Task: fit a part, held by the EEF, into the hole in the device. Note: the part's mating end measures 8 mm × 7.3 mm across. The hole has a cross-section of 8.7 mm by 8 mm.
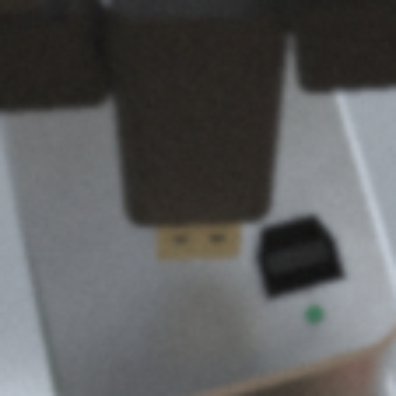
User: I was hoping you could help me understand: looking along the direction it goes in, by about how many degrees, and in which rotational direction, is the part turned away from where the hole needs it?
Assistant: 12.5° clockwise

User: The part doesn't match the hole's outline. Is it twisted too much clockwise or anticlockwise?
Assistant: clockwise

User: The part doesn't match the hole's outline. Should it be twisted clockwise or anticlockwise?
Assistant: anticlockwise

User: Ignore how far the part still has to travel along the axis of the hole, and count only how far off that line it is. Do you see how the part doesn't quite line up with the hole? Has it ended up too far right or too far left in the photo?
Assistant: It's ended up too far left.

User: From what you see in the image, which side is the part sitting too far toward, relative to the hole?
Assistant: The left

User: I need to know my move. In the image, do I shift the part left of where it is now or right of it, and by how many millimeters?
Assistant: Right of it, 10.1 mm

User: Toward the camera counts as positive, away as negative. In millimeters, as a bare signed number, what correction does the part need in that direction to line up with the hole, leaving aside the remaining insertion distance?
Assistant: -0.9

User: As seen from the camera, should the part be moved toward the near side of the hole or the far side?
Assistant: far

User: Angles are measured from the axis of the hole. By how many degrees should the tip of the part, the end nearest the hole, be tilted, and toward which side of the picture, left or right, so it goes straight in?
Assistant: 1.6° to the right

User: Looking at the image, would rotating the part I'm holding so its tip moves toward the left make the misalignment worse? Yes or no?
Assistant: Yes

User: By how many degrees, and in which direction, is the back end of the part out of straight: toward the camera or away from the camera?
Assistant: 3.3°, away from the camera
